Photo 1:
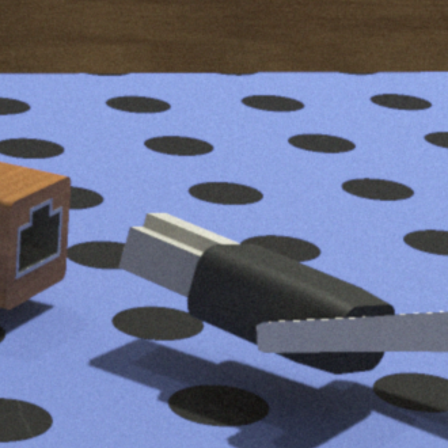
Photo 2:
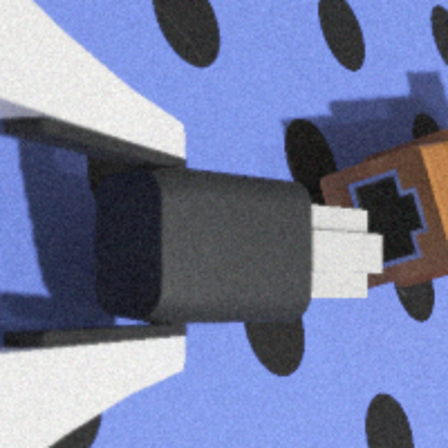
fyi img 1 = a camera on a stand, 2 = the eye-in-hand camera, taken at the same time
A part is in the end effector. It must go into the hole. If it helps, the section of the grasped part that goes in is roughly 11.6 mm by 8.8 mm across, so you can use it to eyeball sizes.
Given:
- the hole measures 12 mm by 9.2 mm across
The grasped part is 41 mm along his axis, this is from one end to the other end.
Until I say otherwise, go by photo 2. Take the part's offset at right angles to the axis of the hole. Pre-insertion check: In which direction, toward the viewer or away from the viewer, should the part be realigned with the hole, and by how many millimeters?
Away from the viewer, 2.1 mm
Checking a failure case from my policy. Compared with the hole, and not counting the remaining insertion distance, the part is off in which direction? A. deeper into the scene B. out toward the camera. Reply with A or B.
B
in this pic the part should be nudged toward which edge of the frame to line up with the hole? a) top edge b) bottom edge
a
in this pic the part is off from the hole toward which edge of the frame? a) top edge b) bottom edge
b
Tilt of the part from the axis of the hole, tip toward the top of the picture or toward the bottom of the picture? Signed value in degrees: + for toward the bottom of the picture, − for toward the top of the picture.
11
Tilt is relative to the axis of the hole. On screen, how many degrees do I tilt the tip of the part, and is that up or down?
11°, up
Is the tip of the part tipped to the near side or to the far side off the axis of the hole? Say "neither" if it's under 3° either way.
near side
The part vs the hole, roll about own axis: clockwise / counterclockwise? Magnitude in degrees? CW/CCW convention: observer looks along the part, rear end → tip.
clockwise, 13°
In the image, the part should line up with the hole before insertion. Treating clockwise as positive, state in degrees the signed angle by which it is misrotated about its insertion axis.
+13°
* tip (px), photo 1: (145,246)
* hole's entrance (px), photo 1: (39,242)
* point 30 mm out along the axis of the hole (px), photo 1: (211,283)
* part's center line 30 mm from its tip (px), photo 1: (303,313)
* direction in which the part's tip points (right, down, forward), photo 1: [-0.80, -0.30, 0.52]
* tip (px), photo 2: (348,254)
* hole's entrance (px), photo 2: (384,220)
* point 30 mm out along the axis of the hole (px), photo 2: (278,249)
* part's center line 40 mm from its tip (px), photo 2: (132,244)
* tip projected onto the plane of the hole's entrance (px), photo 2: (403,237)
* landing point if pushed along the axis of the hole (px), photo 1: (50,224)
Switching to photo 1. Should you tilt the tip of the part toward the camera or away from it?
toward
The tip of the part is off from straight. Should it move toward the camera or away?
toward
